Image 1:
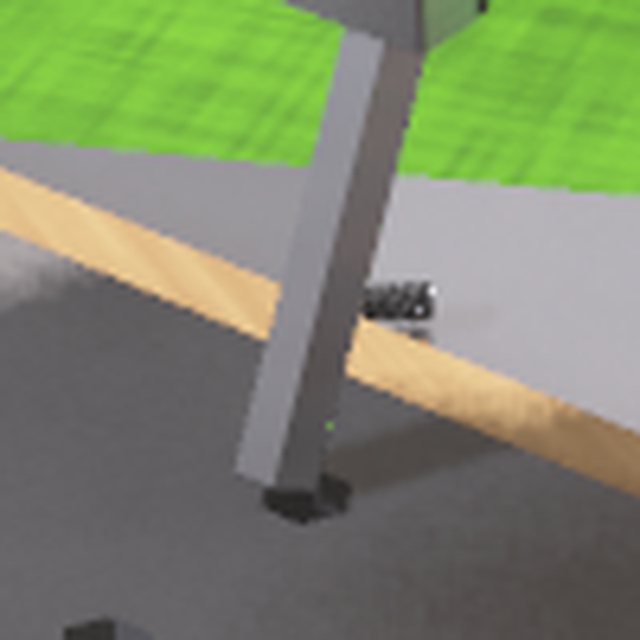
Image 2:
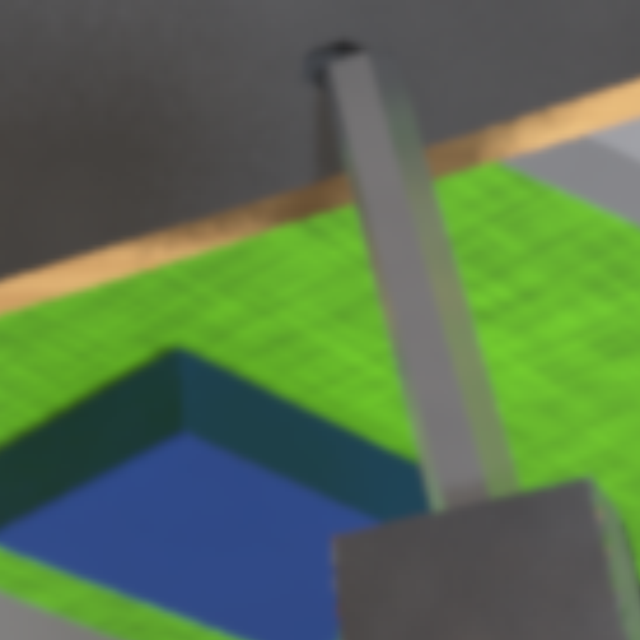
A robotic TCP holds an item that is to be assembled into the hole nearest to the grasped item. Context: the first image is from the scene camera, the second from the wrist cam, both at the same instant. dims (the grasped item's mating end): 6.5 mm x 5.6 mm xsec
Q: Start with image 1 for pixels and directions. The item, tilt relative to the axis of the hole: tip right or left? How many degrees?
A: 13° left

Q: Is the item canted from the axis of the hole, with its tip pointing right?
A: No

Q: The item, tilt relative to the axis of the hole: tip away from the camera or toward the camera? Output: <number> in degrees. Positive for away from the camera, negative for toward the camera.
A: -17

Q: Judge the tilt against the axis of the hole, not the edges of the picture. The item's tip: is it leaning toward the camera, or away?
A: toward

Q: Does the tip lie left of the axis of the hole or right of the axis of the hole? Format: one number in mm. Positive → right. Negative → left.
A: -2

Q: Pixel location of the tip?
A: x=275, y=479

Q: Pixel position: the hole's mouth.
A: x=306, y=495

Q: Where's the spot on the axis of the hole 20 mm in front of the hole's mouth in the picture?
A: x=307, y=246

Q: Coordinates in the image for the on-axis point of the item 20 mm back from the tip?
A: x=344, y=202

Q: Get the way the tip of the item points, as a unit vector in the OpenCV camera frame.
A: [-0.24, 0.91, 0.34]

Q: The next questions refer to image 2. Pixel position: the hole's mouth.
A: x=338, y=67

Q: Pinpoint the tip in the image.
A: x=357, y=63

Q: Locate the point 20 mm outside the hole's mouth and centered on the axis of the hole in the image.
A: x=373, y=281

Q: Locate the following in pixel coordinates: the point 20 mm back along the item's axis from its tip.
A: x=426, y=313

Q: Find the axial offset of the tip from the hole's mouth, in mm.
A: 1

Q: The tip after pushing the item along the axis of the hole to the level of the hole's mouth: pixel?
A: x=356, y=53

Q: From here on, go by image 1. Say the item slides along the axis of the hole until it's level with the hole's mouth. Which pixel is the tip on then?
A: x=275, y=492

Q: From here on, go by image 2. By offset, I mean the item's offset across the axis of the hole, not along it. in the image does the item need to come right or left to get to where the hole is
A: left

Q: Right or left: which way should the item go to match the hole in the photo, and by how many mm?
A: Left, 2 mm
